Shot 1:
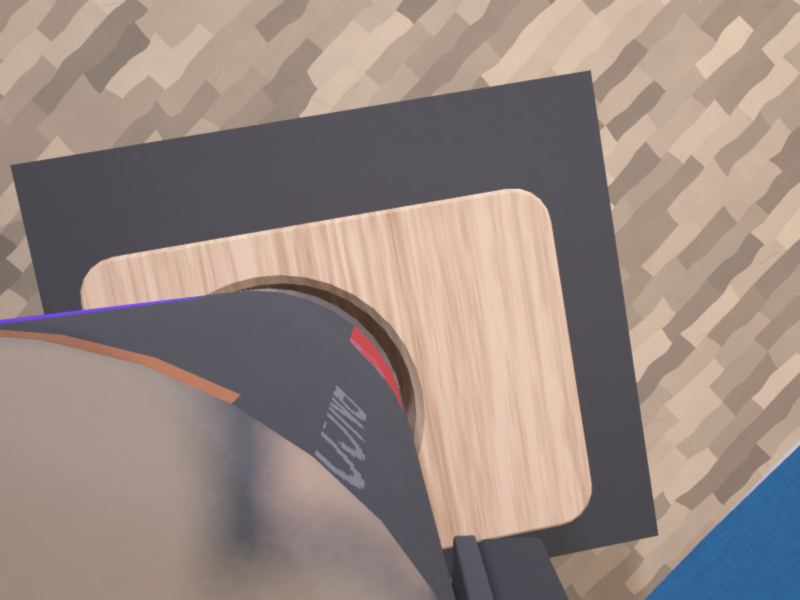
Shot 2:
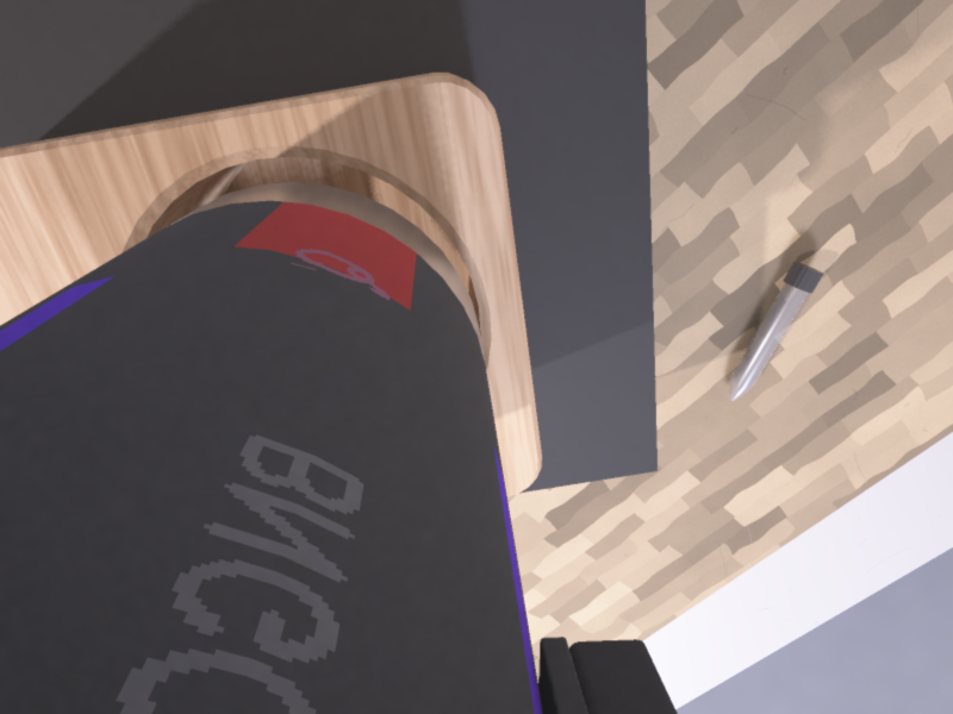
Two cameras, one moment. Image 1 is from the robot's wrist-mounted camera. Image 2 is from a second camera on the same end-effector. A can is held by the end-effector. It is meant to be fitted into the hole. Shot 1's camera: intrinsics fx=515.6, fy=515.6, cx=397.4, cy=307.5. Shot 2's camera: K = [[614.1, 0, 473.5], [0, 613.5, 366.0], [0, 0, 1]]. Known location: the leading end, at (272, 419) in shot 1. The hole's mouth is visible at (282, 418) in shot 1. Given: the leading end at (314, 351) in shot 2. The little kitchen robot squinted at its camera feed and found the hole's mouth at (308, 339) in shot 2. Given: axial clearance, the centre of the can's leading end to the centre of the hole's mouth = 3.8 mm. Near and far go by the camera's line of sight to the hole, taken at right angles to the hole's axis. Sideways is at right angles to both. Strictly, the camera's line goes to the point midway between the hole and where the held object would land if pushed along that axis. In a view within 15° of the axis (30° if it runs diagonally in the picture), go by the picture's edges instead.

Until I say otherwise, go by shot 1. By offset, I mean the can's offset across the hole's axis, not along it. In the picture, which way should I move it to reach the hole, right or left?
right

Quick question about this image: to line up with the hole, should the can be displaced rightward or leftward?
It should be displaced rightward.

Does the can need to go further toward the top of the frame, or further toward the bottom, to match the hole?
Further toward the bottom
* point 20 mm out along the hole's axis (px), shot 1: (266, 445)
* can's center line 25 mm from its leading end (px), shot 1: (248, 455)
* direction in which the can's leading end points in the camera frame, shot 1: [-0.05, -0.06, 1.00]
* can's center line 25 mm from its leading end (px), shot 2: (284, 420)
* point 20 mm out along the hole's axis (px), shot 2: (285, 388)
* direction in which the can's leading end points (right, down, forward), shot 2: [-0.06, -0.44, 0.90]
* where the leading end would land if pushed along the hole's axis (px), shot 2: (317, 343)
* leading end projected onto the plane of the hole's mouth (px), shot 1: (275, 415)

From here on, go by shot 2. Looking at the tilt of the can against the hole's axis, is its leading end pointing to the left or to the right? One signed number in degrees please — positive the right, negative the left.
0

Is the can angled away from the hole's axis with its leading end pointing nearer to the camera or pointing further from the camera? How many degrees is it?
0°

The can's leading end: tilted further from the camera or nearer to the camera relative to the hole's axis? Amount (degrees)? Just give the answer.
0°
